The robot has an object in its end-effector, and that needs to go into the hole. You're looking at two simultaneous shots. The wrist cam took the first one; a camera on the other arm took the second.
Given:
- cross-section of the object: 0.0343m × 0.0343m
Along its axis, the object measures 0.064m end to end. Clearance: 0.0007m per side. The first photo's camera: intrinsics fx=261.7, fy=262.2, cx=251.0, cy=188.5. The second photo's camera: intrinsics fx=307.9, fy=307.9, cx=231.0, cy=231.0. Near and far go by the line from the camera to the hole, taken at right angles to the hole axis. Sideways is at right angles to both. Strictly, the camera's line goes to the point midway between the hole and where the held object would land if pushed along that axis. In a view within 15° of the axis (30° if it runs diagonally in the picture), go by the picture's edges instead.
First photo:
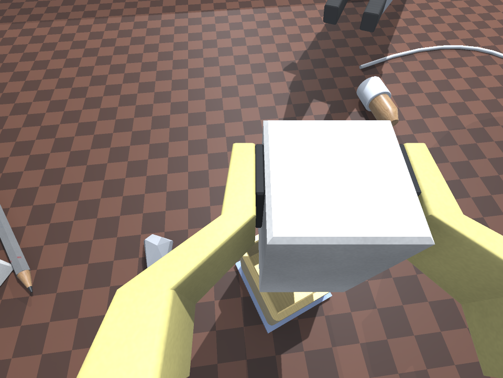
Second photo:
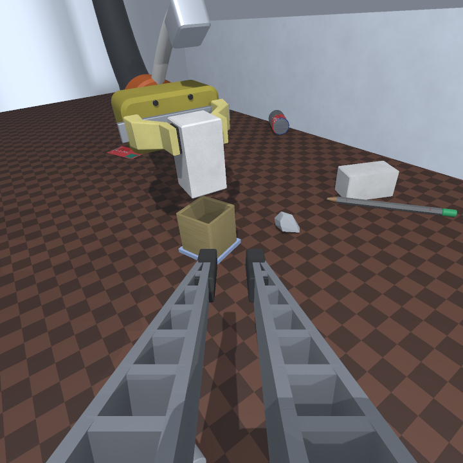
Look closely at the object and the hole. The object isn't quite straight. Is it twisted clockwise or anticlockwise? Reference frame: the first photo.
clockwise

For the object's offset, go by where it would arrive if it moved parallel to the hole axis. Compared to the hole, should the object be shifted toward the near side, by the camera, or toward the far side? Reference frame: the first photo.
Toward the far side, 1.3 mm.

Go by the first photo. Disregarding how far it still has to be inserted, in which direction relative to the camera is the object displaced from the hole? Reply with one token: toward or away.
toward

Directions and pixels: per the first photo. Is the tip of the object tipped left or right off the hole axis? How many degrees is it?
0 degrees
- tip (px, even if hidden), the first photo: (297, 251)
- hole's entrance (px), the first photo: (290, 262)
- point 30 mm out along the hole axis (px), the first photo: (299, 244)
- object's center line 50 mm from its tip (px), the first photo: (324, 198)
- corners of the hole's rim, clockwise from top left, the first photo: (245, 247), (301, 220), (338, 277), (277, 312)
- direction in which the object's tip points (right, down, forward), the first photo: [0.00, 0.50, 0.87]
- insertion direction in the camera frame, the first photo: [0.00, 0.50, 0.87]
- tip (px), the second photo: (202, 186)
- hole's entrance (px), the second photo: (205, 209)
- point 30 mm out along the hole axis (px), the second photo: (202, 181)
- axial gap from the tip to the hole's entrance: 24.2 mm
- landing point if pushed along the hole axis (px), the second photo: (205, 208)
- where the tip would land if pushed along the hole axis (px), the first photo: (290, 265)
